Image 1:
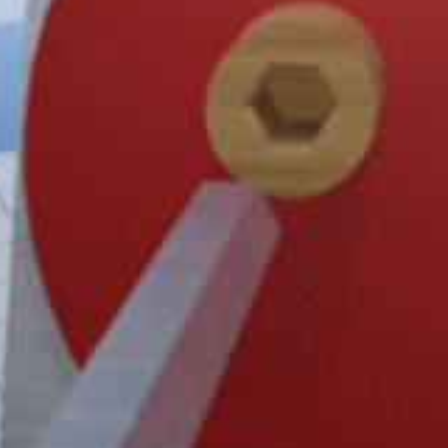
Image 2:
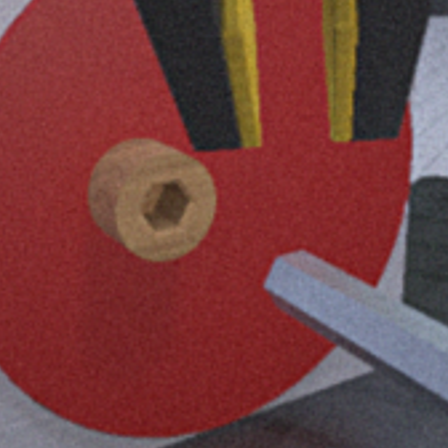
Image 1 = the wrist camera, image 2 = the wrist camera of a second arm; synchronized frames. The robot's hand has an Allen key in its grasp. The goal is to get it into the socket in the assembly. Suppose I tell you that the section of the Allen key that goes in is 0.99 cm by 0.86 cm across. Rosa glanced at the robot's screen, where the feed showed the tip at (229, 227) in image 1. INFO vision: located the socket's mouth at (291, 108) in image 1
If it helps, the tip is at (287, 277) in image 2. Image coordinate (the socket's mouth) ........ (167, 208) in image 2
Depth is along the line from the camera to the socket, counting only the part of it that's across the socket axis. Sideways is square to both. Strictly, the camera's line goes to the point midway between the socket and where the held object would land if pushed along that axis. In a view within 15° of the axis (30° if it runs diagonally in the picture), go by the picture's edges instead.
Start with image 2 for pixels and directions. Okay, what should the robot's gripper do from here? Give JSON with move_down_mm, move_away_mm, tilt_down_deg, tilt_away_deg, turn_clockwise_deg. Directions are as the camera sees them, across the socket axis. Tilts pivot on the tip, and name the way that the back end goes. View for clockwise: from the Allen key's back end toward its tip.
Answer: {"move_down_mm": 0.1, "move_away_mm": 0.1, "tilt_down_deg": 0, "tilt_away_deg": 0, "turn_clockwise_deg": 0}
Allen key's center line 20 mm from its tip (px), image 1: (179, 322)
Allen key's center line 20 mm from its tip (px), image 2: (367, 324)
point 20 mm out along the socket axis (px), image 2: (220, 239)
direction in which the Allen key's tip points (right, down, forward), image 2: [-0.57, -0.36, 0.74]
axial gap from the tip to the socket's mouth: 40.8 mm
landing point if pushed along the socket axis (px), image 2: (167, 207)
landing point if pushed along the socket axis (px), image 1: (291, 107)
